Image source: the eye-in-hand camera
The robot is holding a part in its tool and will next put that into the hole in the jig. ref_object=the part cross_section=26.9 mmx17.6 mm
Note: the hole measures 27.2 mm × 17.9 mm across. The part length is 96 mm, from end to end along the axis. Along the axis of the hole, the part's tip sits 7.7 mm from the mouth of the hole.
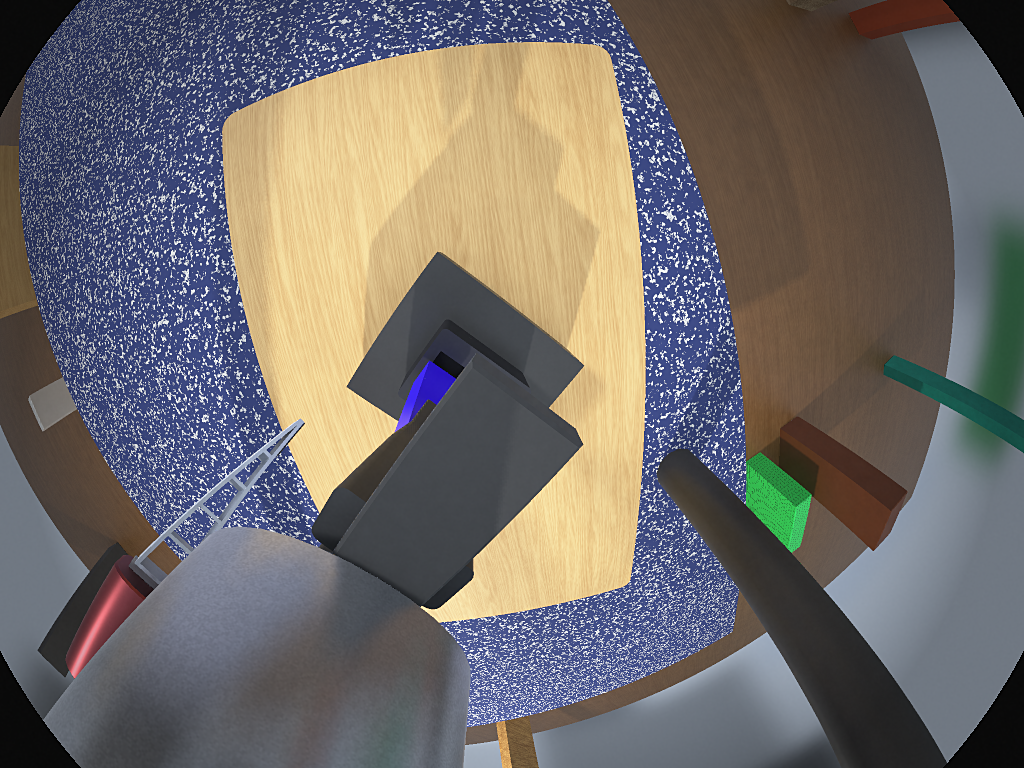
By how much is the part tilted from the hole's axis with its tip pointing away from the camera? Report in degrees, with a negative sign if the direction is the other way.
+1
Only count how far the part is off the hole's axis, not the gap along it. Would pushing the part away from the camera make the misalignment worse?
Yes
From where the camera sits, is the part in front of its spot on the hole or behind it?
behind
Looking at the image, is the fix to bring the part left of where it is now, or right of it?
The fix is to bring it right.
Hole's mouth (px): (450, 374)
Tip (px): (439, 383)
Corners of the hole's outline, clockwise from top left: (440, 350), (475, 375), (459, 396), (424, 373)
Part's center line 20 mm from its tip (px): (436, 395)
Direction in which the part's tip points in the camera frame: [-0.12, -0.34, 0.93]
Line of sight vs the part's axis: 20 deg
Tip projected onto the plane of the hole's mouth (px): (439, 379)
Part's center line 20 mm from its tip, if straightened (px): (437, 396)
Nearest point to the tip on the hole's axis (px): (449, 378)
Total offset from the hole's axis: 8 mm
